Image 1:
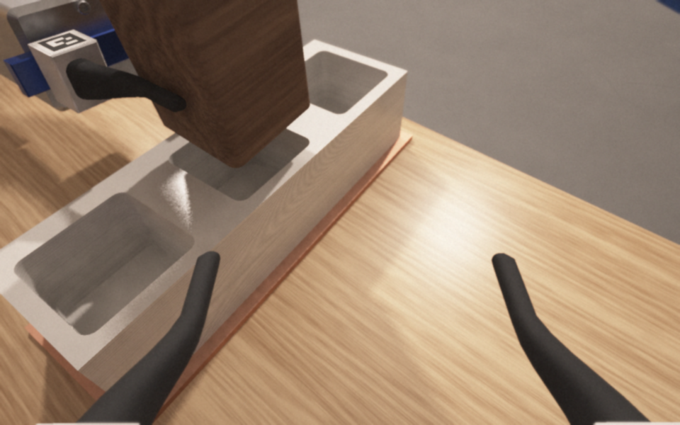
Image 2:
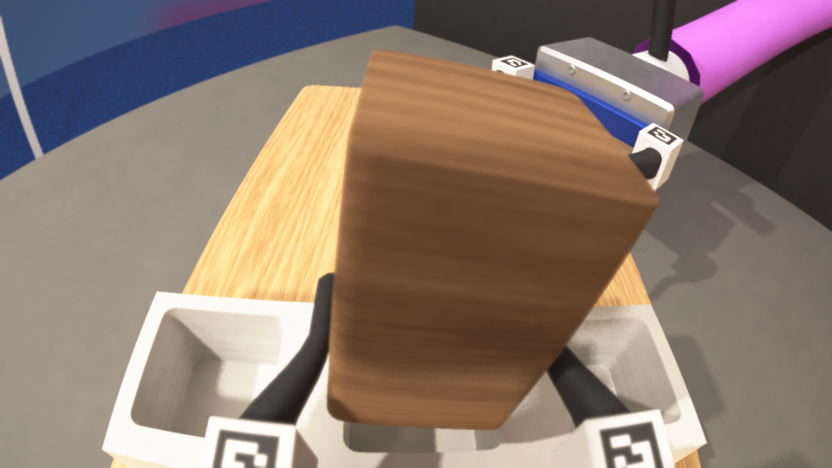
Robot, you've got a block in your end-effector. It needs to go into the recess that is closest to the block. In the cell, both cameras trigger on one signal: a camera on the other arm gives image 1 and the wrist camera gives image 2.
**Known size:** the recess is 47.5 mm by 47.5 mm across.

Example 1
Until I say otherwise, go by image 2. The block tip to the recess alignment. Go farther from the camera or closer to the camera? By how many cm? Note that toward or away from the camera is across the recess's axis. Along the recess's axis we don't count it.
0.06 cm farther

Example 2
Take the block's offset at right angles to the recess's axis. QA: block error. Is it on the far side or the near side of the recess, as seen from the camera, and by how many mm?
Near side, 0.6 mm

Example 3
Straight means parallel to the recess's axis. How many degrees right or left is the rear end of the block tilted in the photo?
5° right.

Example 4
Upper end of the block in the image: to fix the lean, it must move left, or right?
left

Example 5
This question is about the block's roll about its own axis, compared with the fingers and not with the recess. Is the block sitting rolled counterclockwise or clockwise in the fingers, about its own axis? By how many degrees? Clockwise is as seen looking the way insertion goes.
0°

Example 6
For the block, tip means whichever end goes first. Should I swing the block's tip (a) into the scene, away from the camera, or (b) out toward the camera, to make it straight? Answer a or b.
a

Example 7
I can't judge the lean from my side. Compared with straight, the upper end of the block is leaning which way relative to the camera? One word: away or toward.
away

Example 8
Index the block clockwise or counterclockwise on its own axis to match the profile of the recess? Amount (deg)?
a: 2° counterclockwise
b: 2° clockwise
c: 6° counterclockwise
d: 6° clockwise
a

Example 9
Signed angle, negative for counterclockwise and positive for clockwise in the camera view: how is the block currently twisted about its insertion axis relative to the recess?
2°

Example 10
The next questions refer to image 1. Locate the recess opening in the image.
(240, 150)

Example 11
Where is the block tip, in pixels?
(237, 113)

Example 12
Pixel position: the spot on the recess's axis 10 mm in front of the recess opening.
(235, 132)

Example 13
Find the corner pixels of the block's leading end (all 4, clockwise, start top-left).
(159, 122), (237, 66), (314, 103), (237, 171)

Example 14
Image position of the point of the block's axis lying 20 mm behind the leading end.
(224, 73)

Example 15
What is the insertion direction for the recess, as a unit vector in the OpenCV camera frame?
[0.02, 0.65, 0.76]

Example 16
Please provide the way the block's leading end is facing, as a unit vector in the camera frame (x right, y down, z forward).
[0.04, 0.57, 0.82]

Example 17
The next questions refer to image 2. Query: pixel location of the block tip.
(417, 352)

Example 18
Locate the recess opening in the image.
(421, 381)

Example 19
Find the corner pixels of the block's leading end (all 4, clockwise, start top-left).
(342, 282), (485, 299), (506, 430), (324, 419)

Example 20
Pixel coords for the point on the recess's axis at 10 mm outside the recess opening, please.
(424, 366)

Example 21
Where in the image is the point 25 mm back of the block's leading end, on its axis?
(437, 294)

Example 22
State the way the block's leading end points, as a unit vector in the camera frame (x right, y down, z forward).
[-0.19, 0.75, 0.63]

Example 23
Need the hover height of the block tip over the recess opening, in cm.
1.81

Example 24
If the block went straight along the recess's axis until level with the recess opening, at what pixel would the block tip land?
(411, 381)

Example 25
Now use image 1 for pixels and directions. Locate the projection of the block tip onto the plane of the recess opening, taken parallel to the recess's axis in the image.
(245, 146)

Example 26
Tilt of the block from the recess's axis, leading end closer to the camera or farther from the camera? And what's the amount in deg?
5° farther

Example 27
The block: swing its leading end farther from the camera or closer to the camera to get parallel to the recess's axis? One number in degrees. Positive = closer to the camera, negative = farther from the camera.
5
